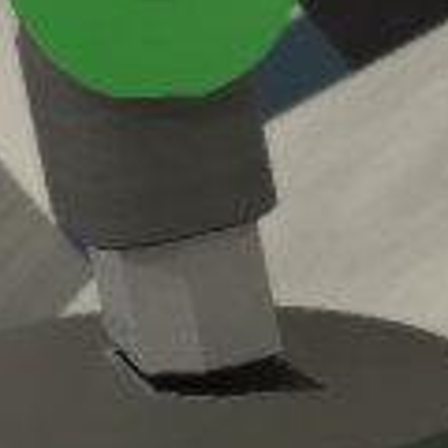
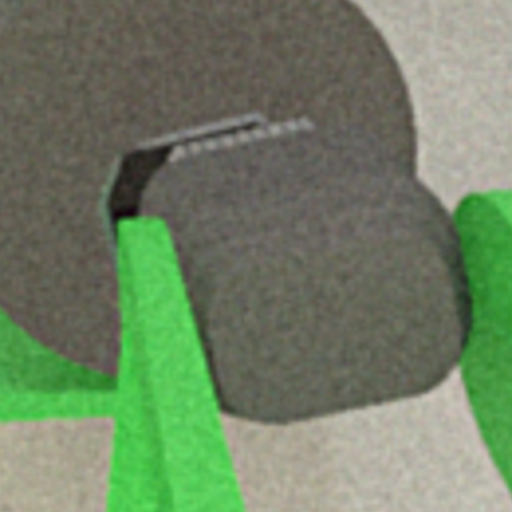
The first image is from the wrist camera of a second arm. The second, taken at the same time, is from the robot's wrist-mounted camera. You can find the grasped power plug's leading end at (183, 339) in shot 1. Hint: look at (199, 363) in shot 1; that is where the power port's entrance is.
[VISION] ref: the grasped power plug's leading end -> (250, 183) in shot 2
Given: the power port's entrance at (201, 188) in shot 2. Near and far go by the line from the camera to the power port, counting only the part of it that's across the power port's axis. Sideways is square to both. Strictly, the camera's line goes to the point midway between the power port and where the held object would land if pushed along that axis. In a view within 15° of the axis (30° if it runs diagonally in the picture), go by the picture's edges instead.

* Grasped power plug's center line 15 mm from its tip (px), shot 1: (152, 185)
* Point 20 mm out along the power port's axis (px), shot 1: (179, 144)
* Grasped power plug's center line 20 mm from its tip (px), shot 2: (290, 253)
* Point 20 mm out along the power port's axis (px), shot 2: (243, 280)
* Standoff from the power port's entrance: 0.001 m
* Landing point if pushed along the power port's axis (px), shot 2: (248, 180)
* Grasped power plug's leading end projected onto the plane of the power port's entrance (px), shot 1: (184, 349)
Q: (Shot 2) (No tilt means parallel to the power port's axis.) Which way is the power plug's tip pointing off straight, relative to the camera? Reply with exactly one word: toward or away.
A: away
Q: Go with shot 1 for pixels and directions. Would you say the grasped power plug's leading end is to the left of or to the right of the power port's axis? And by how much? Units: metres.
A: Left, 0.001 m
